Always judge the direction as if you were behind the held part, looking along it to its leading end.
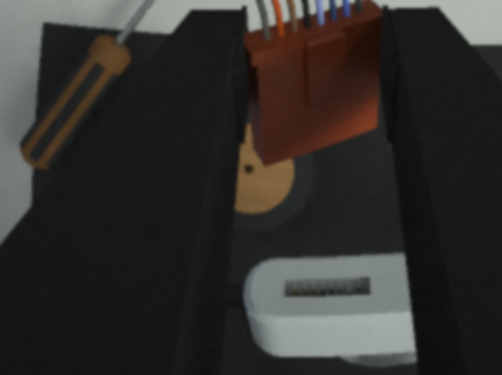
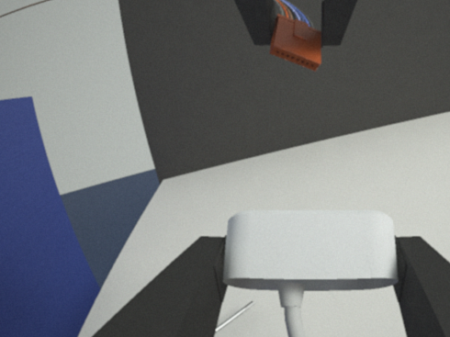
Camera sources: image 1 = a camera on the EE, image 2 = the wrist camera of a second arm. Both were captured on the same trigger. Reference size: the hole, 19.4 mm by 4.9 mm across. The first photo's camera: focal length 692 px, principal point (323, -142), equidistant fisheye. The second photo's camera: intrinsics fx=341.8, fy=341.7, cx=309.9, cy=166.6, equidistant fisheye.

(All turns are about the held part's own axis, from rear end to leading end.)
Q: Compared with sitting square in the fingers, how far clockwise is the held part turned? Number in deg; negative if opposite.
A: -26.5
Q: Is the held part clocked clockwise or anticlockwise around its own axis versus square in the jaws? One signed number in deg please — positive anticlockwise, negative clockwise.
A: +26.5
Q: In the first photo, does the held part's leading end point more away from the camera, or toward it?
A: Away
